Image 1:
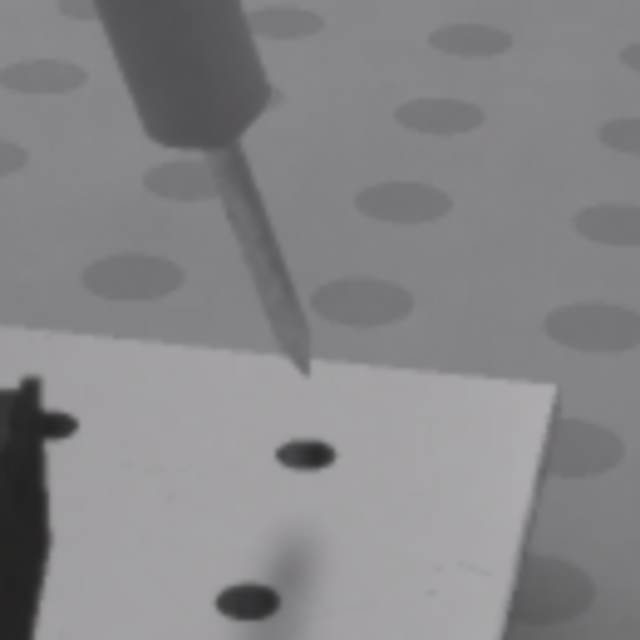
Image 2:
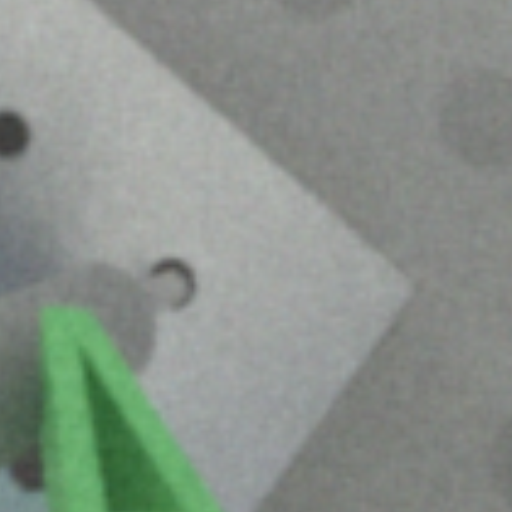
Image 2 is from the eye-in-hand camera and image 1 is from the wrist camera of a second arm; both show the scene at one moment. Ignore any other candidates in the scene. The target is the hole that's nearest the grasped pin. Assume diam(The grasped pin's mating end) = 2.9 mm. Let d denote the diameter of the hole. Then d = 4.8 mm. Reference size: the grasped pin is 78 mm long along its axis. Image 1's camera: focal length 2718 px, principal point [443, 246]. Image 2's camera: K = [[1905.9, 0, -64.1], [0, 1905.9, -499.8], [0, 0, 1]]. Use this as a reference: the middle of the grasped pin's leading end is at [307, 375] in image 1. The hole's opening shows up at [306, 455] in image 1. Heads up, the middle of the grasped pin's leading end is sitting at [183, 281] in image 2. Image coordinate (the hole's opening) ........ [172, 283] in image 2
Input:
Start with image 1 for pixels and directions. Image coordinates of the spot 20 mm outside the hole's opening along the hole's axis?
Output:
[309, 231]

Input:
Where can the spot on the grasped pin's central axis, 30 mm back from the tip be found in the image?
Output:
[199, 86]

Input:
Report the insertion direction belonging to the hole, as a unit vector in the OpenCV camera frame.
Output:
[-0.03, 0.89, 0.45]

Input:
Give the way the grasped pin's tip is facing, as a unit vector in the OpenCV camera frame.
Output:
[0.23, 0.72, 0.65]

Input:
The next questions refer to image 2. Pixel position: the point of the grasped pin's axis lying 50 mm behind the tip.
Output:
[14, 371]

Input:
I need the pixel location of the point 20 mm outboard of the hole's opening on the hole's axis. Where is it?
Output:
[198, 292]

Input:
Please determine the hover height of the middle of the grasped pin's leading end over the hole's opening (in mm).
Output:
7 mm

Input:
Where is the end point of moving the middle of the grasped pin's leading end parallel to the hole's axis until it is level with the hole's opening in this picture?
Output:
[174, 278]

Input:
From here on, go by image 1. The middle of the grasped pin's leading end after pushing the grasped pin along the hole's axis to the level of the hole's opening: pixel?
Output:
[306, 451]

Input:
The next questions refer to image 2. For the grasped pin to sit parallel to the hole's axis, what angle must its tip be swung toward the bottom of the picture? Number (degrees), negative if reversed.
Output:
5

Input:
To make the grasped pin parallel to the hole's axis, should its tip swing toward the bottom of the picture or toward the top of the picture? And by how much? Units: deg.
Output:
down, 5 degrees

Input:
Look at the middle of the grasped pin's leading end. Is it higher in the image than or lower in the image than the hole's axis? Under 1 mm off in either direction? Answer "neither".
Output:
neither

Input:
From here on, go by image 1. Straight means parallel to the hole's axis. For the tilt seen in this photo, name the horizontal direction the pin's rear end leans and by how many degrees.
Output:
Left, 16°

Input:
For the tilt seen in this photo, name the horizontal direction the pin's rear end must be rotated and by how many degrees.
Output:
Right, 16°

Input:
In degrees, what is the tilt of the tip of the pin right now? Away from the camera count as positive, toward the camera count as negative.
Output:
+15°

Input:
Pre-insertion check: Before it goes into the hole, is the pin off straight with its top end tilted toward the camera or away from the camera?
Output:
Its top end is tilted 15° toward the camera.

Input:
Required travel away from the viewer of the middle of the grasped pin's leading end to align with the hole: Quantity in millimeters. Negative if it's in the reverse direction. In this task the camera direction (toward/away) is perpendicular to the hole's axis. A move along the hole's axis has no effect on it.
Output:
-1

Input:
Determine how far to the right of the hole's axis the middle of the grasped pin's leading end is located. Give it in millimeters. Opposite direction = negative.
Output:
0
